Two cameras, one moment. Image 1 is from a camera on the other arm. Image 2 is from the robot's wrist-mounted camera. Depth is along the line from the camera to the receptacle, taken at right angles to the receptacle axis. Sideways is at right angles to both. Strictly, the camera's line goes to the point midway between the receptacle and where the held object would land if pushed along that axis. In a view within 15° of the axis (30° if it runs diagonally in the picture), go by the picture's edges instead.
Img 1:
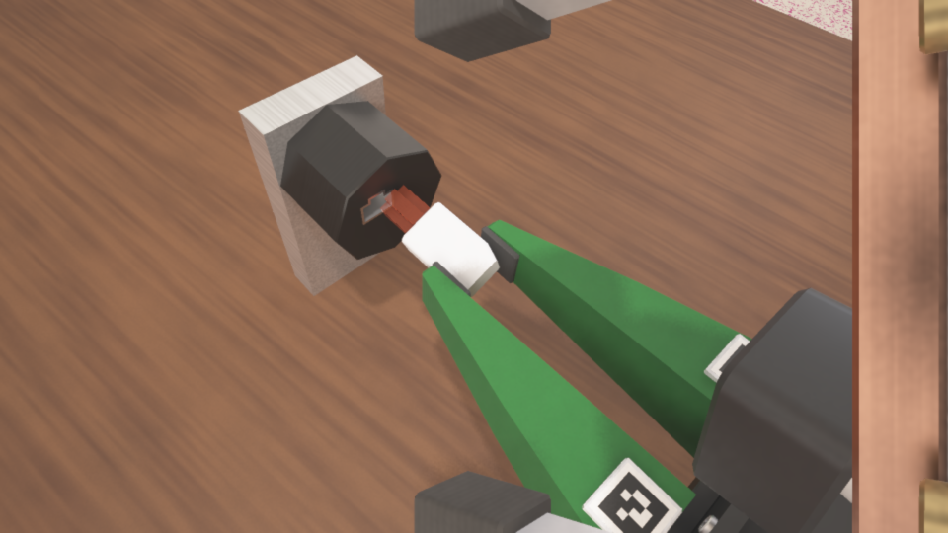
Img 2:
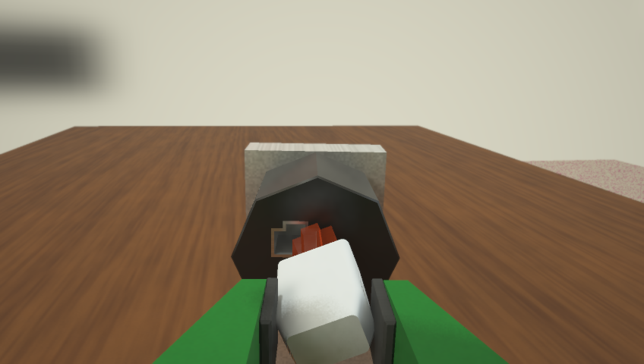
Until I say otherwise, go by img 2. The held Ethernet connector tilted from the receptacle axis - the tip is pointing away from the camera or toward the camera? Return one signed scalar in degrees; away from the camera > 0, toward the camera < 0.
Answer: -3

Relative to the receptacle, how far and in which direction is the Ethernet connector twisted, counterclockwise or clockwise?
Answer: It's twisted 21° counterclockwise.

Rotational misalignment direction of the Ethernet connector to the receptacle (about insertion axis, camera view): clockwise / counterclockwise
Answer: counterclockwise

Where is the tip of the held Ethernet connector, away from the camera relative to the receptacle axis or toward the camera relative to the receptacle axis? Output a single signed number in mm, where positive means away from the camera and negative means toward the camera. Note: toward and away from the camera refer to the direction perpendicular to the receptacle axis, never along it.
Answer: -1.1
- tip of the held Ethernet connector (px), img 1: [394, 200]
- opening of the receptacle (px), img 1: [377, 207]
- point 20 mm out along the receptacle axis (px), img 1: [414, 241]
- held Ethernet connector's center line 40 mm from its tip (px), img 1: [475, 271]
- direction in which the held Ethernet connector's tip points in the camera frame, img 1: [-0.71, -0.62, 0.32]
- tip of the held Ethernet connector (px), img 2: [315, 242]
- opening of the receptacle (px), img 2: [295, 243]
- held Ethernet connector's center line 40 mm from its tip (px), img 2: [326, 331]
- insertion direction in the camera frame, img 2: [-0.03, -0.25, 0.97]
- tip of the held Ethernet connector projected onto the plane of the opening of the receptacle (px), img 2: [315, 239]
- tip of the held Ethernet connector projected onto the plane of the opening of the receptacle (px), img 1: [390, 197]
